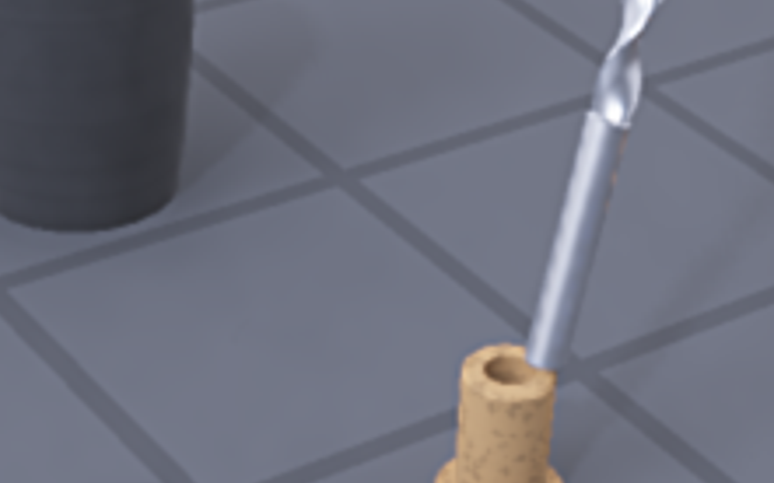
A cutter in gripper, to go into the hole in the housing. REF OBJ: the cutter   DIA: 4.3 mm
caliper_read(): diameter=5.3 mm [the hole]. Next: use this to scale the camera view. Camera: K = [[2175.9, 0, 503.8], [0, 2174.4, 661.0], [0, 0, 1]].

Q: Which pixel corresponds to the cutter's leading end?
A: [543, 366]
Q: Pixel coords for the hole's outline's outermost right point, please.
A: [535, 372]
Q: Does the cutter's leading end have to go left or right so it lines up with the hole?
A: left
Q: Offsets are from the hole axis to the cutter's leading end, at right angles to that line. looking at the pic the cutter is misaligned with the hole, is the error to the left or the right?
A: to the right
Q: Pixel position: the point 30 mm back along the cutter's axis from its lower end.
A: [622, 67]
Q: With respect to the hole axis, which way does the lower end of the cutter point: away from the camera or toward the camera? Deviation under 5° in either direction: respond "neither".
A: toward
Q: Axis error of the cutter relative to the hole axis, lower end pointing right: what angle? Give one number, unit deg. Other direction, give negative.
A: -9.3
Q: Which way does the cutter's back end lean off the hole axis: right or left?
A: right
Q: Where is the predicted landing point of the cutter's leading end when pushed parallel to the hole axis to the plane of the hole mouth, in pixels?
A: [542, 372]
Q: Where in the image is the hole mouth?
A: [509, 370]
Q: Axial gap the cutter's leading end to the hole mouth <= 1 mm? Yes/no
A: yes
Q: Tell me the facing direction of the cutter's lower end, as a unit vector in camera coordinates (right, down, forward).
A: [-0.24, 0.89, 0.39]
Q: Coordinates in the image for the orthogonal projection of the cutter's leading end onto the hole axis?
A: [510, 363]
